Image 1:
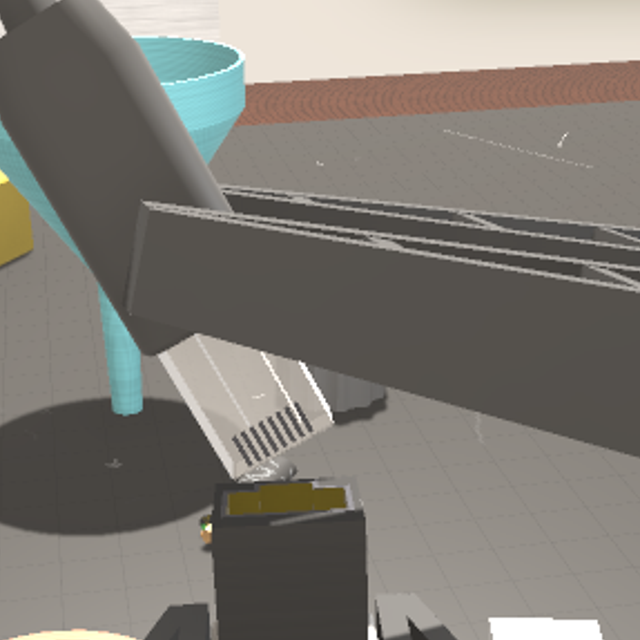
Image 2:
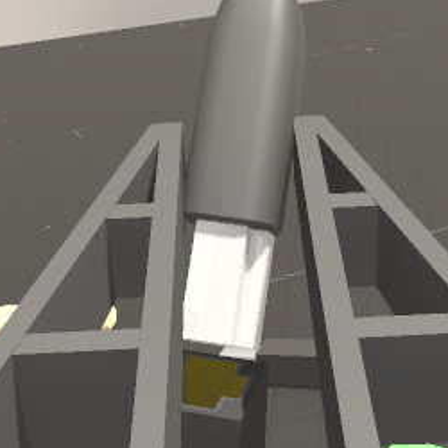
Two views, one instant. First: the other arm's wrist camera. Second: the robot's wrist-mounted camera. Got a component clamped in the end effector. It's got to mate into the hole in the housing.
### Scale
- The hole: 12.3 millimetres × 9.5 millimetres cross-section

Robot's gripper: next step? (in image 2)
Swing the component's back end 7° to the left and 26° nearer to the camera, pivoting on its tip. Move the component 1.6 mm to the left. Then slide it straight in.
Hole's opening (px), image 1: (286, 501)
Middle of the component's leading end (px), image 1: (282, 445)
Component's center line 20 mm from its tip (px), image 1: (182, 273)
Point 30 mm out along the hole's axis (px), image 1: (271, 199)
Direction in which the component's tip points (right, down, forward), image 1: [0.50, 0.82, 0.29]
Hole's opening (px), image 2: (200, 381)
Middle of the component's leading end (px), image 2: (214, 343)
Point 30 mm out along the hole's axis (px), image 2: (205, 159)
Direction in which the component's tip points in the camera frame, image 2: [-0.15, 0.96, -0.23]
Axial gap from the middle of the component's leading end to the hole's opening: 5.5 mm
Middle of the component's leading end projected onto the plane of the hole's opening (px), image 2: (213, 382)
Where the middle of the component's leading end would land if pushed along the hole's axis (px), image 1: (285, 496)
